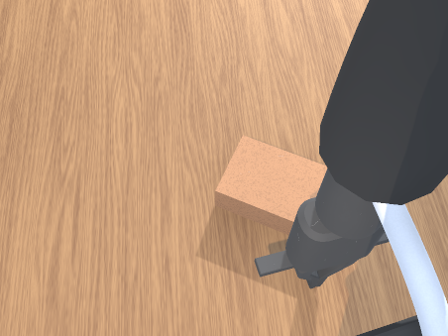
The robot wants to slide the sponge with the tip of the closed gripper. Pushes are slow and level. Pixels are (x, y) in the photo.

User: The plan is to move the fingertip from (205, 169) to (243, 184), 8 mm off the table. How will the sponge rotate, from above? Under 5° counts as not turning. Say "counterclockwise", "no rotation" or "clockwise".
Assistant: no rotation
